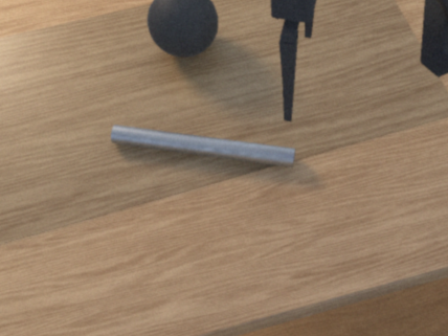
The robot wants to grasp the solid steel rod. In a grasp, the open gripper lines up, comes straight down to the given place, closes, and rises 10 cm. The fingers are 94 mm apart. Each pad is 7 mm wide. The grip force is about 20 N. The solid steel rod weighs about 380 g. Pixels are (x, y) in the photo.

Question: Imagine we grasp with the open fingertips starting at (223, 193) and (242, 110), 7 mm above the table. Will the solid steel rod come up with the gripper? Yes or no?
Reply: Yes
